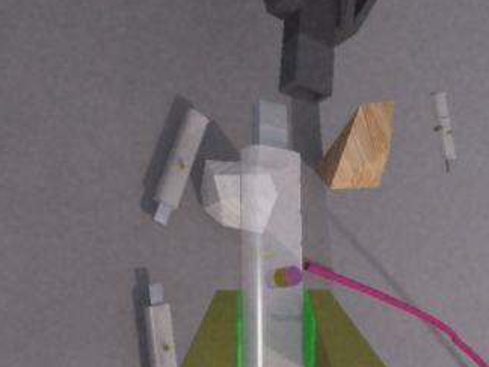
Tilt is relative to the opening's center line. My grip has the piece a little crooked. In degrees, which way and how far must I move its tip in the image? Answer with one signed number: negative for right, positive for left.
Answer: -5°
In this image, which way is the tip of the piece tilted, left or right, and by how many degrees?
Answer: Left, 5 degrees
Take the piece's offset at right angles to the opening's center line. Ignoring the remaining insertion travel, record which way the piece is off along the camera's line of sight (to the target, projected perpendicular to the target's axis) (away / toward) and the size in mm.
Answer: Toward, 7.7 mm
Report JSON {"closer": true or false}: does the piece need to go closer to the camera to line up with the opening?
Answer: {"closer": false}
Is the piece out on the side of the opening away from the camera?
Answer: No
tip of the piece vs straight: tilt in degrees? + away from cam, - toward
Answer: -4°
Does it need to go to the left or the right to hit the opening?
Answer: right
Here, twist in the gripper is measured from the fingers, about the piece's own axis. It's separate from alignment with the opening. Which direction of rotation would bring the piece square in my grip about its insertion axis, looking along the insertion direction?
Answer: Counterclockwise
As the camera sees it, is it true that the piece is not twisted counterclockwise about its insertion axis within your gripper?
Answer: Yes
